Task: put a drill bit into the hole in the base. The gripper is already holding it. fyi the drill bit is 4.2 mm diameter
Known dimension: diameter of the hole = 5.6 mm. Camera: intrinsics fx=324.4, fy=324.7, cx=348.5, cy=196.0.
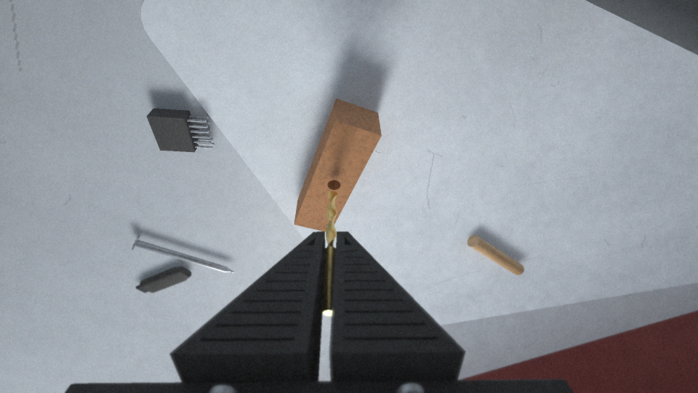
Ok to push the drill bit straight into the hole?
Yes. It's lined up and straight, so slide it straight in.
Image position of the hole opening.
[334, 185]
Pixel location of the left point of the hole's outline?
[327, 184]
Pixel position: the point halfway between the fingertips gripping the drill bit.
[331, 244]
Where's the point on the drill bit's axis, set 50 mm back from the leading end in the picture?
[328, 306]
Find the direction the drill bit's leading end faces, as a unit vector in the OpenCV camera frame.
[-0.01, -0.70, 0.72]
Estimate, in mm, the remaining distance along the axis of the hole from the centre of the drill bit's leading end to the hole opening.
4.4 mm
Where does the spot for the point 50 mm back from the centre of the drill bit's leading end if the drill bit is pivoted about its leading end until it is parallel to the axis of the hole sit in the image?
[328, 306]
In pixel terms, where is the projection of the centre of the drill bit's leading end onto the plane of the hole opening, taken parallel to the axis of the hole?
[332, 185]
